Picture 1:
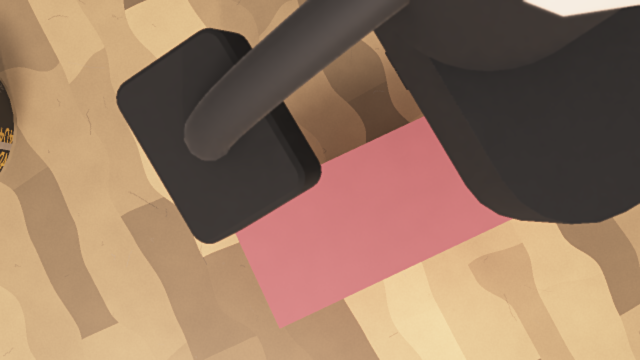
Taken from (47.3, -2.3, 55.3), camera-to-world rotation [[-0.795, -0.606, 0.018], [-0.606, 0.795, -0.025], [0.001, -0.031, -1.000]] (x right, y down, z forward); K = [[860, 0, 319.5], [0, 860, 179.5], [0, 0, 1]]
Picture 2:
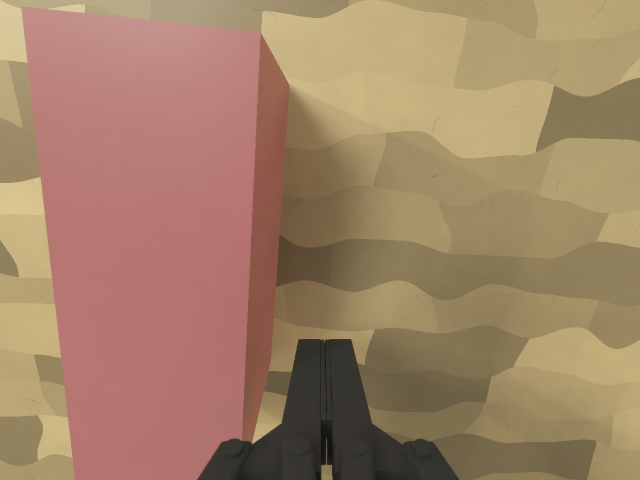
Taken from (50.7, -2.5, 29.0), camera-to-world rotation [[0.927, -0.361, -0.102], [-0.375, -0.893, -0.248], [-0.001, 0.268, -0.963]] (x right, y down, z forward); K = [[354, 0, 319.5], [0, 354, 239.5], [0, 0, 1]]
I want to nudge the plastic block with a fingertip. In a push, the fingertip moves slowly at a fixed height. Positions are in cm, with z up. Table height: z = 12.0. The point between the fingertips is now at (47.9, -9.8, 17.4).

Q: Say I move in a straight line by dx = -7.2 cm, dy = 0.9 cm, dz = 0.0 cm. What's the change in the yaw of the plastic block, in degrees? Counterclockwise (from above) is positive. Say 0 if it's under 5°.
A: -35
